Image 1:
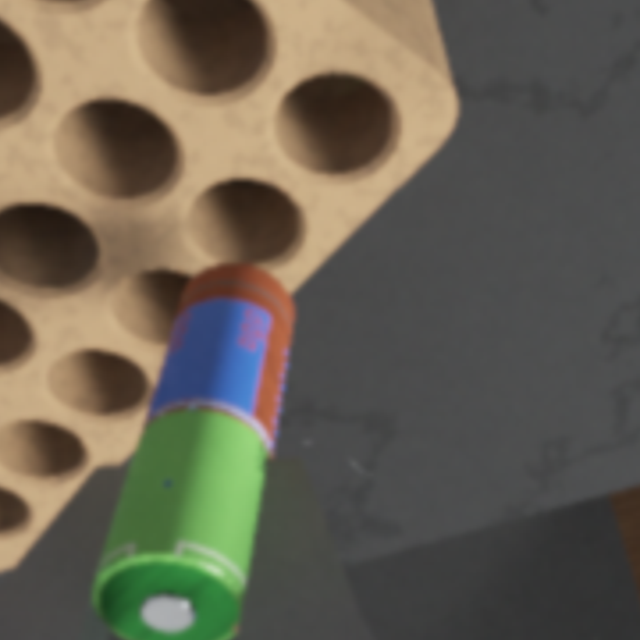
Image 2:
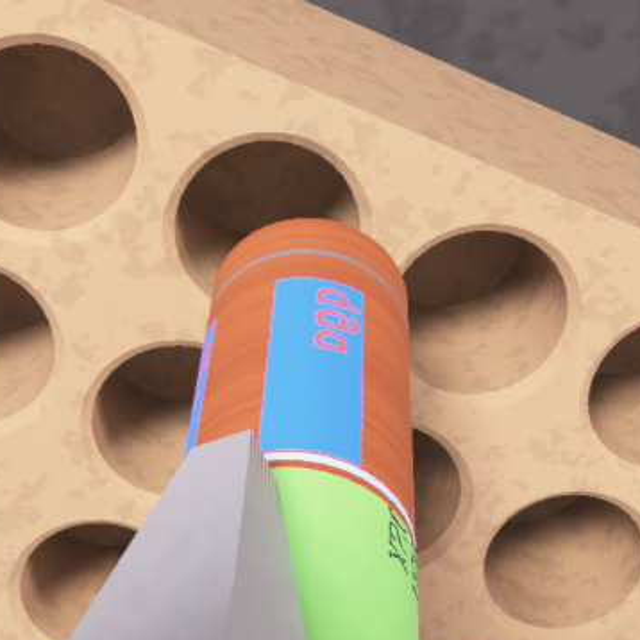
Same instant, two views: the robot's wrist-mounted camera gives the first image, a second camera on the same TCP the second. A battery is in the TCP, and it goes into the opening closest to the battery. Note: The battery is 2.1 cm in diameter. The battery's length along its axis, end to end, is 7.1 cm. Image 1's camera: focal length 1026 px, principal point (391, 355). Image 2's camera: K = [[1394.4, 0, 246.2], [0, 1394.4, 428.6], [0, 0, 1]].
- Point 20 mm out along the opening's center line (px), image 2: (274, 303)
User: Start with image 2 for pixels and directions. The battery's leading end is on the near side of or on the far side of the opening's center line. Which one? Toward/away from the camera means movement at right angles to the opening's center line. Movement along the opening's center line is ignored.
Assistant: Far side
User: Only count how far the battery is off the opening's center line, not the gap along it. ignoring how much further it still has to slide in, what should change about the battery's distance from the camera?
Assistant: make it closer
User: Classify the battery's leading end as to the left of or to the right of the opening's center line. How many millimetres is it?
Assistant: 4 mm right
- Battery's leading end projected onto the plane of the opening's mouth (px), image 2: (299, 236)
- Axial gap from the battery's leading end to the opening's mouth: 19 mm
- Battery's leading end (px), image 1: (238, 307)
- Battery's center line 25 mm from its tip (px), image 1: (218, 393)
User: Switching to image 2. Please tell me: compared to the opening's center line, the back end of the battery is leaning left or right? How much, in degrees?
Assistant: 6° left
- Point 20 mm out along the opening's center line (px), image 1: (243, 295)
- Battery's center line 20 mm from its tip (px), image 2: (301, 413)
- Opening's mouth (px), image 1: (243, 228)
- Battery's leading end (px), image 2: (309, 302)
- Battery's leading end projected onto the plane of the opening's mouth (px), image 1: (239, 242)
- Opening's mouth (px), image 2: (267, 235)
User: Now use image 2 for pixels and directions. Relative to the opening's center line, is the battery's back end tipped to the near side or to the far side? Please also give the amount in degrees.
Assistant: 8° to the far side
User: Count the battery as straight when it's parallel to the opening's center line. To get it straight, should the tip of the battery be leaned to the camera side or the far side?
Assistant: Lean it 8° to the far side.
